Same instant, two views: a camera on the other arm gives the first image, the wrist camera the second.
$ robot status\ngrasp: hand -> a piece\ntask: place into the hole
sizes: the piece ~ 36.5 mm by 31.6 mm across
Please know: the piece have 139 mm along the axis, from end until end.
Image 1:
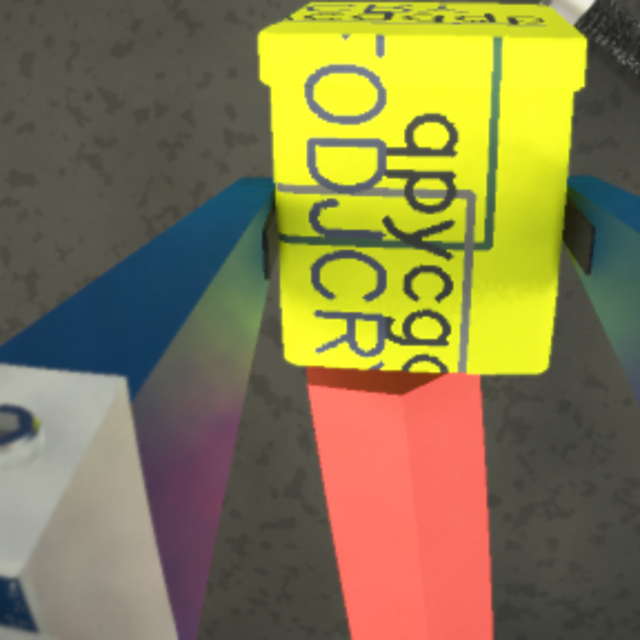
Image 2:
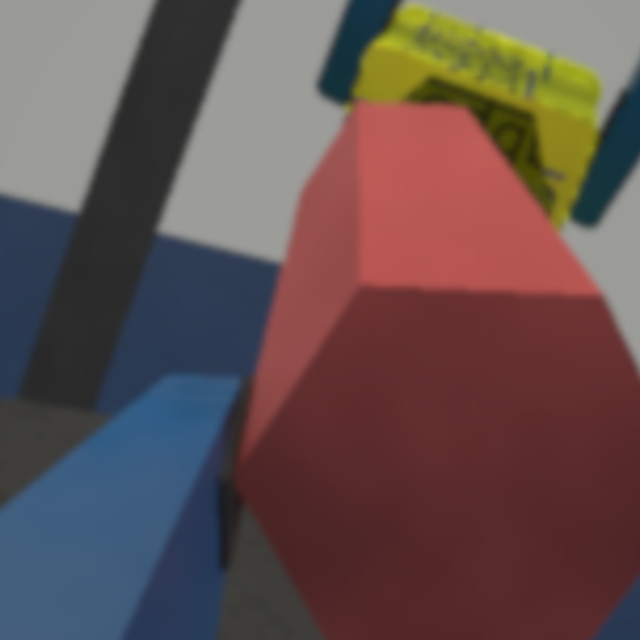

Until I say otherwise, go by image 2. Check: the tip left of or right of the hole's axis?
Left
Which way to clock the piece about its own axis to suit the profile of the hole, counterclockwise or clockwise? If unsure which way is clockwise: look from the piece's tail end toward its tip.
Clockwise
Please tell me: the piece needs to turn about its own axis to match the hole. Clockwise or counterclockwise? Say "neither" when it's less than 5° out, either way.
Clockwise
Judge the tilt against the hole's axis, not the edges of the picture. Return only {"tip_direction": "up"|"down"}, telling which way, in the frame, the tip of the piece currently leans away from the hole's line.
{"tip_direction": "down"}
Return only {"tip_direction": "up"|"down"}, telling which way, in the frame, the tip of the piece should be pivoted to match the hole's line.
{"tip_direction": "up"}
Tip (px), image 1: (387, 352)
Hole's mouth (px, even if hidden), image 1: (420, 313)
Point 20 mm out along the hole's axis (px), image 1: (417, 400)
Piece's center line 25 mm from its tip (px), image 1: (399, 457)
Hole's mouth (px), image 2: (451, 180)
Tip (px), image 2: (406, 195)
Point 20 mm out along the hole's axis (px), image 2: (440, 206)
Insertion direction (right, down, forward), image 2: [0.16, -0.27, 0.95]
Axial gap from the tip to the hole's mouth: 11 mm
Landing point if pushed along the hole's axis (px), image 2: (413, 181)
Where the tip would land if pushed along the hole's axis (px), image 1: (387, 305)
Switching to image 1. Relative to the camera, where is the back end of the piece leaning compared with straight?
Toward the camera
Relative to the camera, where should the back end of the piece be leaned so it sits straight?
Away from the camera
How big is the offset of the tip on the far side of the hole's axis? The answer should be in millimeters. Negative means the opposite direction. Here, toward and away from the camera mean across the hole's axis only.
+3
